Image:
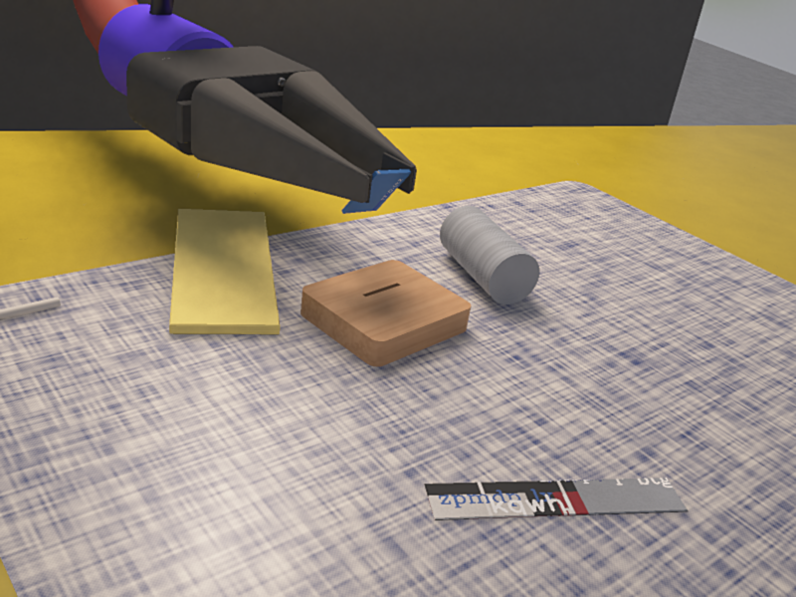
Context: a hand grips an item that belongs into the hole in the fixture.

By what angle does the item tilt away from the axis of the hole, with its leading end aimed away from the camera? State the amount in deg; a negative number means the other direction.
19
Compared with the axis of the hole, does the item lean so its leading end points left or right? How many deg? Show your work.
Leading end at (359, 210)
30 mm back along its center line: (391, 174)
If it were straight, that would be at (365, 155)
The difference has a component of 27.9 px right
At about 2.03 px/mm, that's 27.9 / 2.03 = 13.7 mm
Its back end leans asin(13.7 / 30) = 27° that way, so its leading end points left
Answer: 27° left
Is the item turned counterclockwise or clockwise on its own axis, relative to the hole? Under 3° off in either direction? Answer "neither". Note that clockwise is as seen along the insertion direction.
neither
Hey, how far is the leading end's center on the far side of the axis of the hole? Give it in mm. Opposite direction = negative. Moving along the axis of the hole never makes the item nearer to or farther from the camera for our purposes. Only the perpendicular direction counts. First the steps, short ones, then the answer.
Leading end at (359, 210), hole at (381, 289)
Gap along the axis ≈ 35.0 mm
Pushed straight in, it lands at (352, 271)
Its miss has a component of 14.7 px farther from the camera
Scale that way ≈ 0.89 px/mm
Offset = 14.7 / 0.89 = 16.5 mm
Answer: 16.5
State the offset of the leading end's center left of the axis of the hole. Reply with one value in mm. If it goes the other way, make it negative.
16.8
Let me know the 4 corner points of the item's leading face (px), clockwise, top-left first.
(341, 210), (374, 207), (376, 210), (342, 214)
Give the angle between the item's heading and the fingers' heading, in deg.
122
